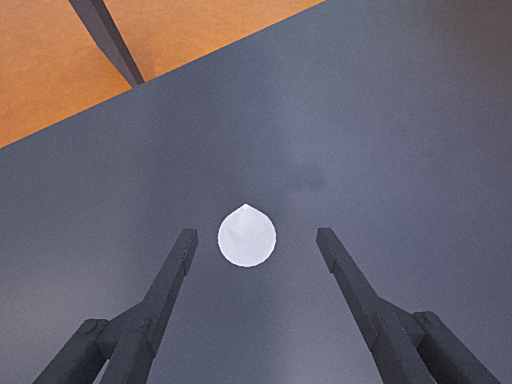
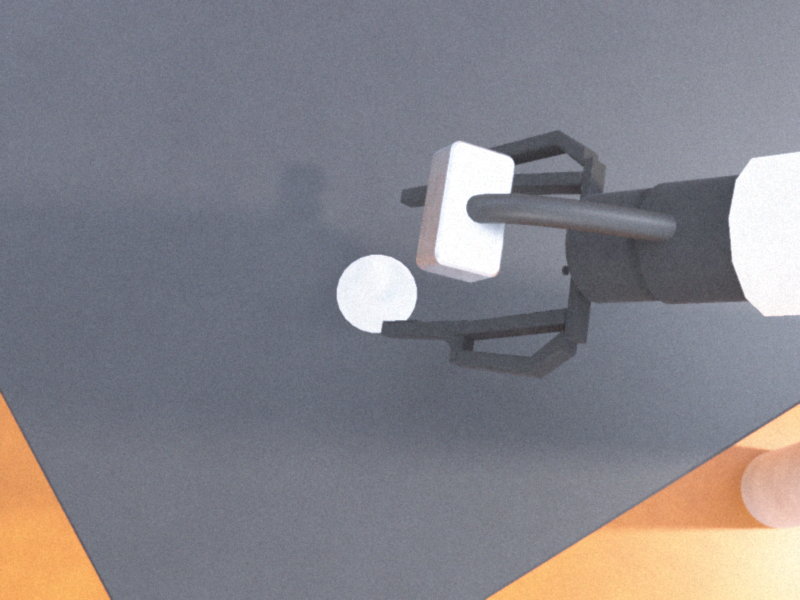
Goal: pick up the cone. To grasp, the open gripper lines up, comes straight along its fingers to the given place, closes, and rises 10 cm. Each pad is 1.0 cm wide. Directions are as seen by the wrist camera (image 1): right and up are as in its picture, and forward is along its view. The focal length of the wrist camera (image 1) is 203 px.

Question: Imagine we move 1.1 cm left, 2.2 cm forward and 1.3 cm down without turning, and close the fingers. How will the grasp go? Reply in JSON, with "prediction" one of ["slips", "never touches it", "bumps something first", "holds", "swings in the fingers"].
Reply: {"prediction": "slips"}

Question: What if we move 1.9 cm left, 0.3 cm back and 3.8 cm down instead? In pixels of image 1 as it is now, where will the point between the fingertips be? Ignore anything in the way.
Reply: [225, 300]

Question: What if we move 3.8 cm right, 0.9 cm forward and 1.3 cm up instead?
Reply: [317, 211]

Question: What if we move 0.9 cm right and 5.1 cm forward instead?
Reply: [268, 222]
